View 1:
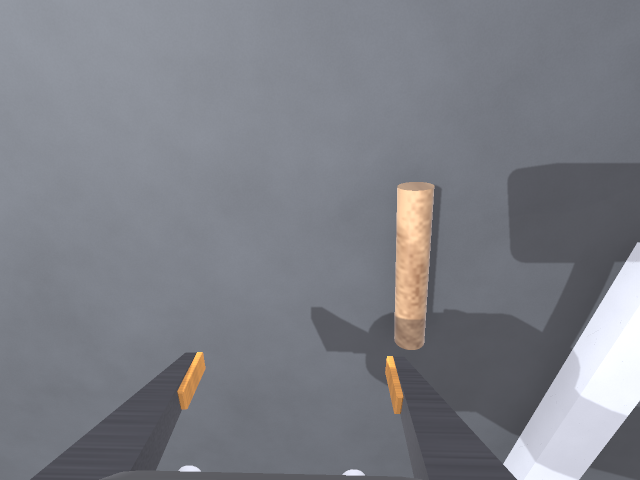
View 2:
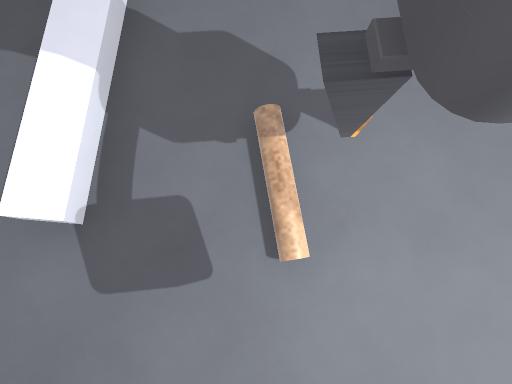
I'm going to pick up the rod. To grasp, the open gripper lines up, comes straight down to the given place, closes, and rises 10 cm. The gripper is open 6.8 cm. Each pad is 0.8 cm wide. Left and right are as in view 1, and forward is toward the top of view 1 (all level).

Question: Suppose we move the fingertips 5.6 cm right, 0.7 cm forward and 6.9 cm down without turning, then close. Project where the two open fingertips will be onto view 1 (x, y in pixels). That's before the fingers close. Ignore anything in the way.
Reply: [344, 260] and [466, 262]

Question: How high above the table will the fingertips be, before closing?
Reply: 0.4 cm

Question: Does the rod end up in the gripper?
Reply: Yes.
